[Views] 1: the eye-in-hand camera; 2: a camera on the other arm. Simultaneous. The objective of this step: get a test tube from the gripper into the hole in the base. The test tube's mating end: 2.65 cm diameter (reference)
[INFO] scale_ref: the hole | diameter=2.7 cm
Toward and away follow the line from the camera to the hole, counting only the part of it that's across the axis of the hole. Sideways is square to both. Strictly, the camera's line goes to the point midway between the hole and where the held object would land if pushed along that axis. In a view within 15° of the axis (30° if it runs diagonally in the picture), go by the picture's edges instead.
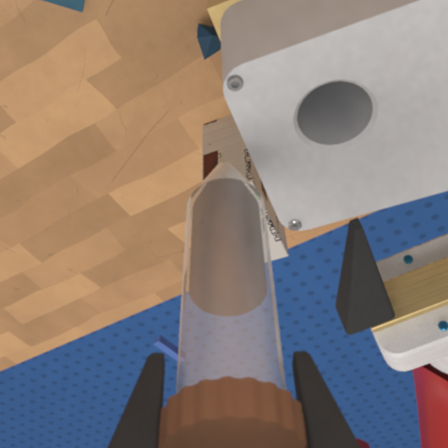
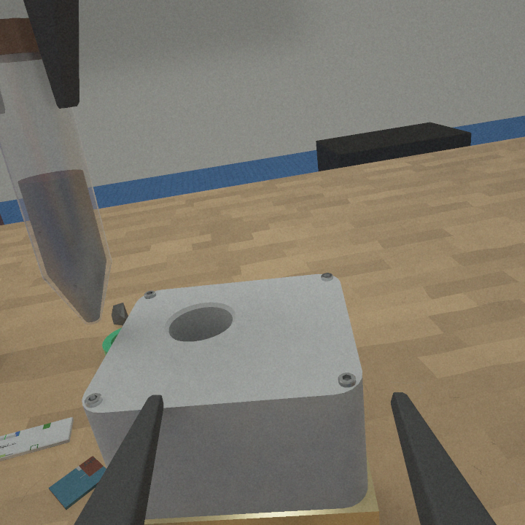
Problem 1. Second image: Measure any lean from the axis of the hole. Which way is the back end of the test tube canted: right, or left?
It's canted right.
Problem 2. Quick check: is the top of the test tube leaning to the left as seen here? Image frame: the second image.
No.
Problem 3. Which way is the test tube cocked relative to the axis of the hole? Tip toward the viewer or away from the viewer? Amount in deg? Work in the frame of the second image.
3 degrees toward
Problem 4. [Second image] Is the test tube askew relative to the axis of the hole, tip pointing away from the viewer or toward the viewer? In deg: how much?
3 degrees toward
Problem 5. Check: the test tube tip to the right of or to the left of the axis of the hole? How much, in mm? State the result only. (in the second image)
41.4 mm left
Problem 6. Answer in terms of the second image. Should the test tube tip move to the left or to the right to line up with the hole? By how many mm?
41.4 mm right
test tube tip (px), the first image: (224, 169)
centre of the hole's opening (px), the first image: (335, 116)
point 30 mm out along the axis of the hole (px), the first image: (351, 168)
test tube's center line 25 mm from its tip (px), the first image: (225, 211)
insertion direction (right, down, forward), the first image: [-0.01, -0.65, 0.76]
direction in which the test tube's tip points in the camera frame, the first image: [0.00, -0.61, 0.79]
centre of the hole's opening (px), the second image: (200, 320)
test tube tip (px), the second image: (93, 320)
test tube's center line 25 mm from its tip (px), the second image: (77, 265)
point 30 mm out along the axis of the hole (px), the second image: (185, 255)
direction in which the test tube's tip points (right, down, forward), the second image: [0.11, 0.92, 0.37]
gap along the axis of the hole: 6.4 mm
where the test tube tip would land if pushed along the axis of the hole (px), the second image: (97, 333)
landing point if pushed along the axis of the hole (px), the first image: (224, 158)
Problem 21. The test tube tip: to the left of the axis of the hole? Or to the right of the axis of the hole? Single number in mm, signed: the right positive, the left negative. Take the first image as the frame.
-42.6
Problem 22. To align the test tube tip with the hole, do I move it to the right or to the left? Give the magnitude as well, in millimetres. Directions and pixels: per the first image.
42.6 mm right
